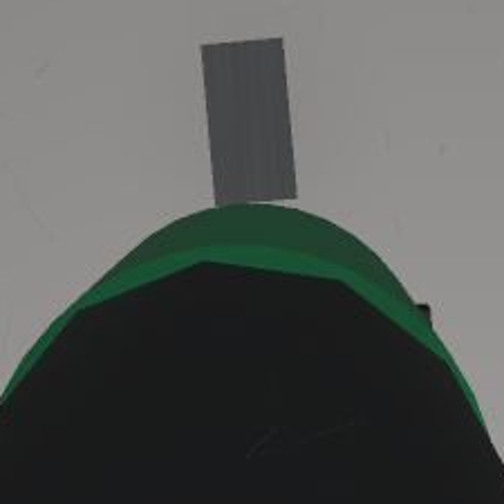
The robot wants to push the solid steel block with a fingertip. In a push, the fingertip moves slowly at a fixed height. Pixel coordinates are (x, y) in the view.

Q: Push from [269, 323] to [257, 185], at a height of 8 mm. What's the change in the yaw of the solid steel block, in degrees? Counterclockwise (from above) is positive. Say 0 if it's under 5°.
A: 0
